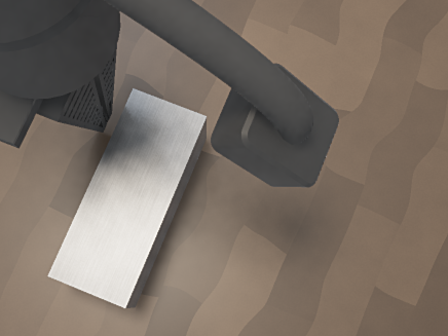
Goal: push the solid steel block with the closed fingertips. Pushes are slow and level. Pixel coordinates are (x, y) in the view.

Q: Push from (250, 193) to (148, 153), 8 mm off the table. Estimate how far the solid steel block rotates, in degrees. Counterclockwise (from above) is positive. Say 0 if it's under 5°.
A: 32
